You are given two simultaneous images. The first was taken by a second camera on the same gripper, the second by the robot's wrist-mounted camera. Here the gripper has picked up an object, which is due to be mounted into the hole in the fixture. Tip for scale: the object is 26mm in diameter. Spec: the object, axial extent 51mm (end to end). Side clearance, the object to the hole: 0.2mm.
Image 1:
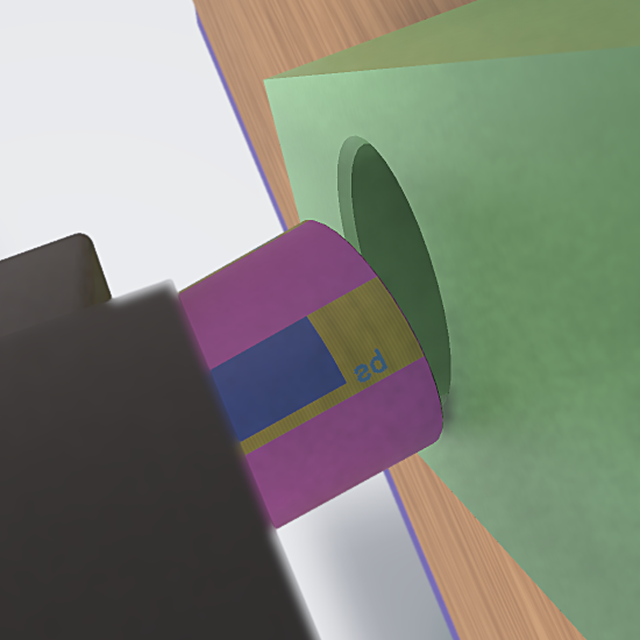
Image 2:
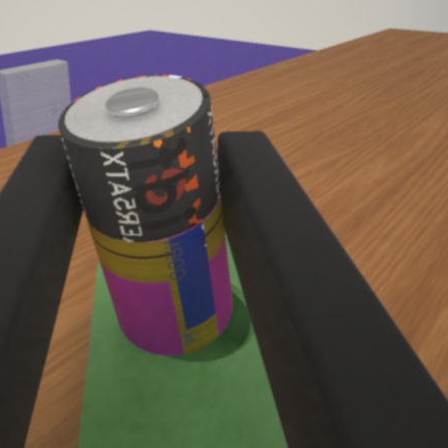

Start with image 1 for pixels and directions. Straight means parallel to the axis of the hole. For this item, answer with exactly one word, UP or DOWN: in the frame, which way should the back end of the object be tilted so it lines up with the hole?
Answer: UP

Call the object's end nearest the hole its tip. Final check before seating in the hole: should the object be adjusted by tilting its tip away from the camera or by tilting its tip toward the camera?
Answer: It should be adjusted by tilting its tip 5° toward the camera.

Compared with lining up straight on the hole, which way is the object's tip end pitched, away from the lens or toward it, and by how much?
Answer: Away from the lens, 5°

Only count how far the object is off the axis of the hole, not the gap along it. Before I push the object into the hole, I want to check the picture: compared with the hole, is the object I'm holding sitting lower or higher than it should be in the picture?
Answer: lower
